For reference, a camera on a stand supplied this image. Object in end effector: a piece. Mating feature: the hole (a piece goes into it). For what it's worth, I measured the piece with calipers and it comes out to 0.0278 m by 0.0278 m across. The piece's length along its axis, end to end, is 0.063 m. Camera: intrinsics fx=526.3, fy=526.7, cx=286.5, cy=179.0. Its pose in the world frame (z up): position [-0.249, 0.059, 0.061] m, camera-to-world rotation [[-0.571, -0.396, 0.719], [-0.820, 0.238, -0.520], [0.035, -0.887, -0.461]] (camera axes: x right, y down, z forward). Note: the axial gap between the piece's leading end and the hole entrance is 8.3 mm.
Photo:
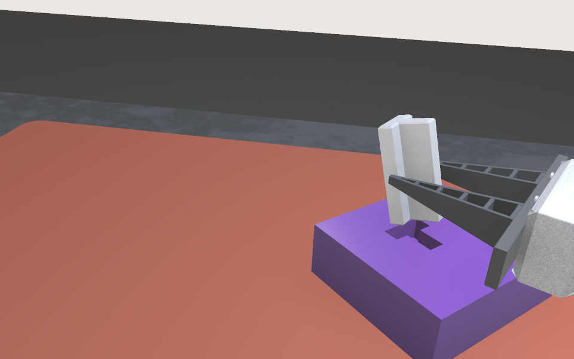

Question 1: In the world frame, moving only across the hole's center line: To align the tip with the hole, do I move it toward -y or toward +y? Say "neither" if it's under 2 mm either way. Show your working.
Move to the right ≈ 0.4 mm, along [-0.79, -0.61, 0.00]
Move away from the viewer ≈ -7.5 mm, along [0.61, -0.79, 0.00]
y: 0.4 × -0.61 + -7.5 × -0.79 = 5.7 mm
Final answer: +y
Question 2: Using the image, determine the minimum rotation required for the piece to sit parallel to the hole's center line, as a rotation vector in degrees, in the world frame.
[5, -15, 0]
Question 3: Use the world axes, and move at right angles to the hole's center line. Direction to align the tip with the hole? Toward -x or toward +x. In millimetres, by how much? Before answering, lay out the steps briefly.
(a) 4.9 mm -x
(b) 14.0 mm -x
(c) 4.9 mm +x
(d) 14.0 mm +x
Move to the right ≈ 0.4 mm, along [-0.79, -0.61, 0.00]
Move away from the viewer ≈ -7.5 mm, along [0.61, -0.79, 0.00]
x: 0.4 × -0.79 + -7.5 × 0.61 = -4.9 mm
Final answer: a
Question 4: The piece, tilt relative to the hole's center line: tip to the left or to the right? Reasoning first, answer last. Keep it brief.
Tip at x=420, y=218
50 mm back along its center line: x=411, y=141
If it were straight, that would be at x=433, y=144
The difference has a component of 22.2 px to the left
At about 1.75 px/mm, that's 22.2 / 1.75 = 12.7 mm
Its tail end leans asin(12.7 / 50) = 15° that way, so its tip points to the right
Final answer: right
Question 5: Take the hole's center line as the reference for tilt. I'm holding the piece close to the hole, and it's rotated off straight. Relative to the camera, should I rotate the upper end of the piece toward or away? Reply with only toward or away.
toward
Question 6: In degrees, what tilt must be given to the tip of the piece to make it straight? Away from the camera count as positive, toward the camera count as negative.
+5°
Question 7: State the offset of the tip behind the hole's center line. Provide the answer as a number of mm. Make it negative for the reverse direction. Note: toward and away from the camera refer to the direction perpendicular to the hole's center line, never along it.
7.5
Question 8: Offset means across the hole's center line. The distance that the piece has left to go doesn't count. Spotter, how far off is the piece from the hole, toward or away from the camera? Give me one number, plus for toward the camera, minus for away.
-7.5 mm
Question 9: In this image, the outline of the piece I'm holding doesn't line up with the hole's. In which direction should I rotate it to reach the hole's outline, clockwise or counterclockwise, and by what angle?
Clockwise, 19°.
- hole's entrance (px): x=418, y=235
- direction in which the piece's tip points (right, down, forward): [0.18, 0.94, 0.30]
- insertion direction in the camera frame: [-0.04, 0.89, 0.46]
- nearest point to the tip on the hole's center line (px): x=420, y=224
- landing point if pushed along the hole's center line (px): x=418, y=229
